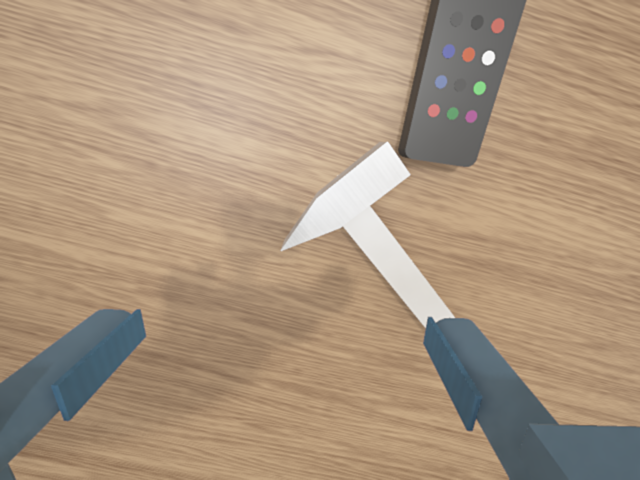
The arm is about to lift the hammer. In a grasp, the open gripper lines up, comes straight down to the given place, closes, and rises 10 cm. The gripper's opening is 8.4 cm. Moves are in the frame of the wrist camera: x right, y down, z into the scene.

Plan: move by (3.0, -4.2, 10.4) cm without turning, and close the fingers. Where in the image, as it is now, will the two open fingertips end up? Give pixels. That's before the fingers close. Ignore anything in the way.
(286, 213) and (412, 216)

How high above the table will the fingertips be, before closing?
2.9 cm

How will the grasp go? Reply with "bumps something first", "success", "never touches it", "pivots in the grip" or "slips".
never touches it
